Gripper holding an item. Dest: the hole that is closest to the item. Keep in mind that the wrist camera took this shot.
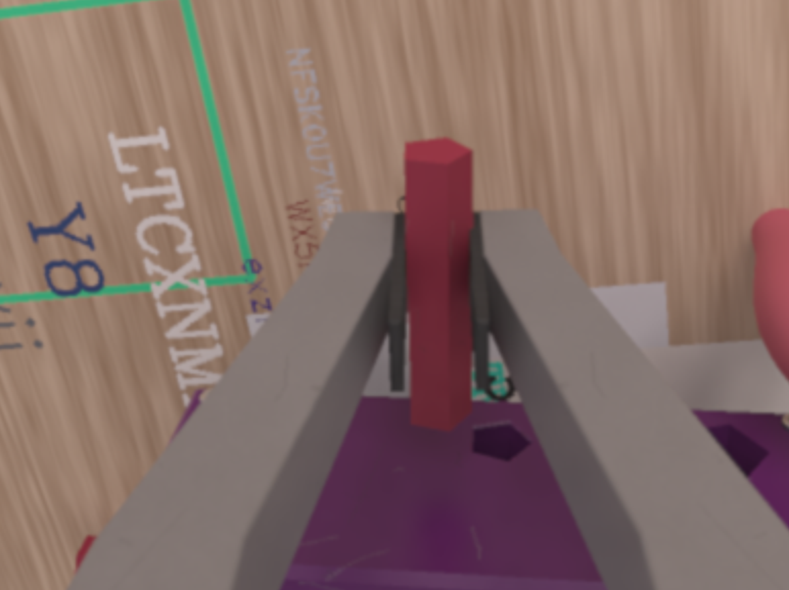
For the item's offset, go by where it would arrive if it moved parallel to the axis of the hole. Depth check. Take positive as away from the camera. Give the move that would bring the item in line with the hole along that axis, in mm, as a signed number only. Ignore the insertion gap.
+8
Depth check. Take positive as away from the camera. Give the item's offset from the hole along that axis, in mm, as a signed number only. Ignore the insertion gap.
-8
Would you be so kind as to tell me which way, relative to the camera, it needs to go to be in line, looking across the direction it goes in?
Away from the camera
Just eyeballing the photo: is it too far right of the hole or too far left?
It's too far left.
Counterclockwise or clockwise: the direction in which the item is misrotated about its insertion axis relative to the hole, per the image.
counterclockwise
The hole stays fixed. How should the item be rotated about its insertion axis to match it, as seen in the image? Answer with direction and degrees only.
clockwise 5 degrees
